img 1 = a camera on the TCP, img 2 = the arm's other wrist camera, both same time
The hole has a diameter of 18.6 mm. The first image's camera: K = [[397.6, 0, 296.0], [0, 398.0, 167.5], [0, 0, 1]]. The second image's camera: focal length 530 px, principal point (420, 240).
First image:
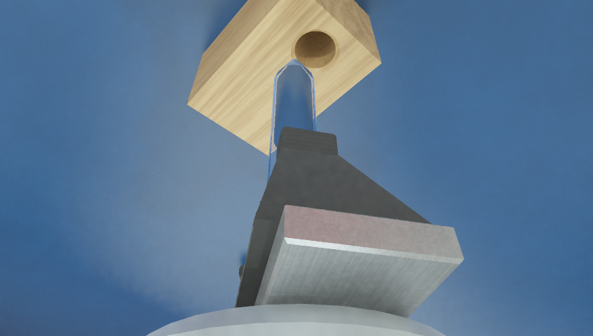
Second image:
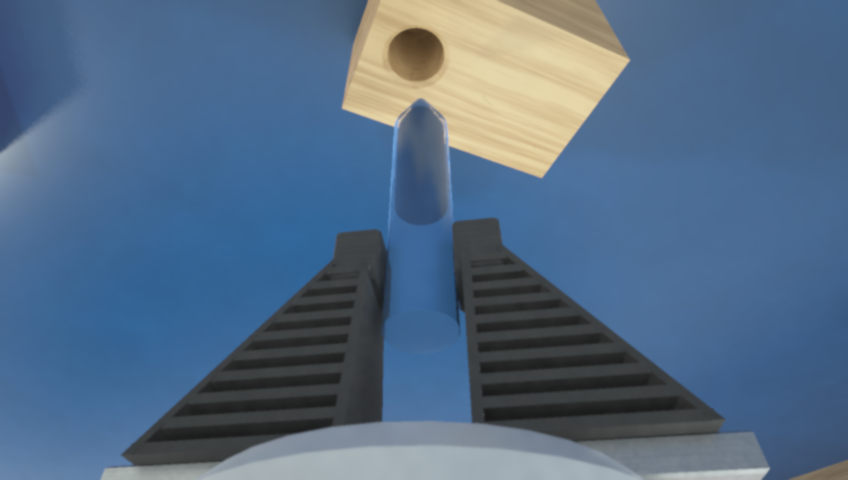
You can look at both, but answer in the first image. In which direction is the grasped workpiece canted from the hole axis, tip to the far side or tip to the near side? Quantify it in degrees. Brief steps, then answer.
If it were straight, the grasped workpiece would be seen about 31° from end-on
It's seen about 31° from end-on
Its rear end leans 31 - 31 = 0°
Final answer: 0°
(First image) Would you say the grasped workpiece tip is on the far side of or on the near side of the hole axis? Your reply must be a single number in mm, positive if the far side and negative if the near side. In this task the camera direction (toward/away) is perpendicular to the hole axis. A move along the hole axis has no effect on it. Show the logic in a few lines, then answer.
The first image: tip at (294, 63), hole at (315, 52)
The second image: tip at (420, 103), hole at (416, 58)
Let g be the gap along the axis, d the offset away from the first image's camera, and s the offset to the right in the first image
s ≈ -9.3 mm
In the first image it looks 3.8 mm out along the axis: 0.5 g + 0.86 d + 0.04 s = 3.8
In the second image it looks 13.7 mm out along the axis: 0.45 g - 0.34 d - 0.82 s = 13.7
Solving: g = 11.9 mm, d = -2.1 mm
Final answer: -2.1
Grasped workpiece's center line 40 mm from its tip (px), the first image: (293, 123)
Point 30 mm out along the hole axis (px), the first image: (317, 91)
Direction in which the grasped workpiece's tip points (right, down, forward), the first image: [0.00, -0.72, 0.70]
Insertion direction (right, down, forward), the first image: [0.00, -0.72, 0.69]
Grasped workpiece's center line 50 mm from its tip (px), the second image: (421, 209)
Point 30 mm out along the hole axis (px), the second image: (416, 109)
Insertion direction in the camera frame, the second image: [-0.01, -0.72, 0.70]
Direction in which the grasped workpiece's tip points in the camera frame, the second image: [0.00, -0.72, 0.70]
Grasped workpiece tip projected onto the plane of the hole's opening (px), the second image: (420, 84)
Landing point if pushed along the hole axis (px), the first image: (294, 48)
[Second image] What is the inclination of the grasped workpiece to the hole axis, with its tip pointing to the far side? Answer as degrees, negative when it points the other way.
0
